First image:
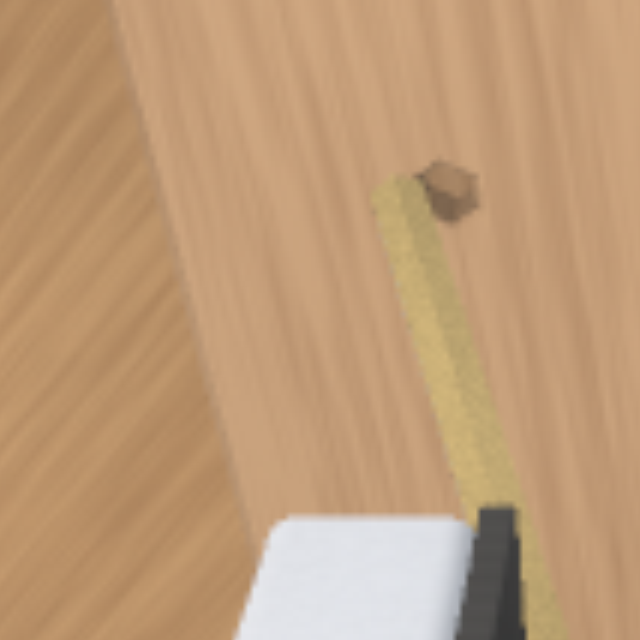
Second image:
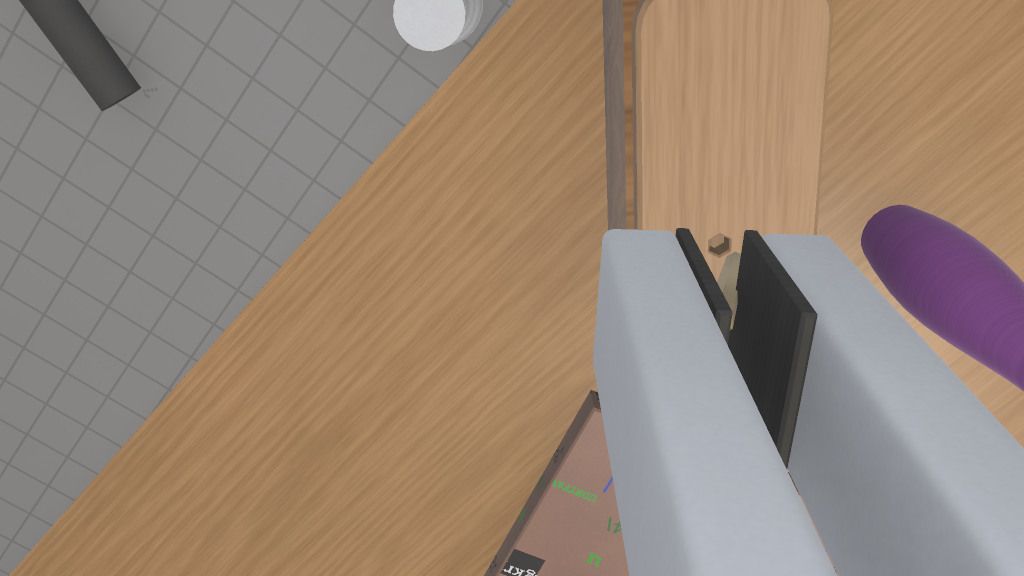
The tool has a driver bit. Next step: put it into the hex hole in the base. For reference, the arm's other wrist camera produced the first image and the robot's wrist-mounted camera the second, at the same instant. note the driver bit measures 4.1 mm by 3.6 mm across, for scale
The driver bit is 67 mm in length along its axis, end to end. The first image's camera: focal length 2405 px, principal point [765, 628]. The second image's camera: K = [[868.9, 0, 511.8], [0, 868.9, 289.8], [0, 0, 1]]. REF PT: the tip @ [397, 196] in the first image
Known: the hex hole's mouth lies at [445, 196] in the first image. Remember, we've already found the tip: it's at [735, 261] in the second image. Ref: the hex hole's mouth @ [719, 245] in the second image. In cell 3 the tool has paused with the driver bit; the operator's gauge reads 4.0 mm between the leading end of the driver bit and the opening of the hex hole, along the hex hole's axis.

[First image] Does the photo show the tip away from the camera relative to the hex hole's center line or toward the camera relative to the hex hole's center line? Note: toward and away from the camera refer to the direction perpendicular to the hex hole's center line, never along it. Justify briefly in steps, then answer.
The first image: tip at [397, 196], hex hole at [445, 196]
The second image: tip at [735, 261], hex hole at [719, 245]
Let g be the gap along the axis, d the offset away from the first image's camera, and s the offset to the right in the first image
s ≈ -3.1 mm
In the first image it looks 0.8 mm out along the axis: 0.44 g + 0.9 d + 0.02 s = 0.8
In the second image it looks 4.5 mm out along the axis: 0.41 g - 0.54 d - 0.74 s = 4.5
Solving: g = 4.0 mm, d = -1.0 mm
So: toward
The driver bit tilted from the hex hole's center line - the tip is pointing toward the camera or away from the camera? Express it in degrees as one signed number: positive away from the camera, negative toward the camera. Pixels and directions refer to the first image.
-8
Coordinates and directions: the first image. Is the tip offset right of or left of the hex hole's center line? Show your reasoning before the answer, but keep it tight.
Tip at [397, 196], hex hole at [445, 196]
Gap along the axis ≈ 4.0 mm
Pushed straight in, it lands at [405, 171]
Its miss has a component of 46.0 px left
Scale that way ≈ 14.73 px/mm
Offset = 46.0 / 14.73 = 3.1 mm
So: left
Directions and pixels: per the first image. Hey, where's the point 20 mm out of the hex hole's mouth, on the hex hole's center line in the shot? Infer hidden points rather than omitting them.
[412, 333]
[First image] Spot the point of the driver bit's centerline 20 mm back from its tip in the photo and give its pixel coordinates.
[458, 391]
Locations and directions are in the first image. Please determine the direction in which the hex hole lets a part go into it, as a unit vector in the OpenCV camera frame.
[0.00, -0.57, 0.82]
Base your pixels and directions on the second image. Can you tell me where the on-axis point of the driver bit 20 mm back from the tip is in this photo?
[731, 274]
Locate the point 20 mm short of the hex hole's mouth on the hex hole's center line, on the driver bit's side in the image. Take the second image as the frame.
[742, 282]
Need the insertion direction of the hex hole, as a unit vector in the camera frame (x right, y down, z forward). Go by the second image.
[0.00, -0.39, 0.92]
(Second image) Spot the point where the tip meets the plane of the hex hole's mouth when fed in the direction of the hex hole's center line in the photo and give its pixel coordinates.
[731, 254]
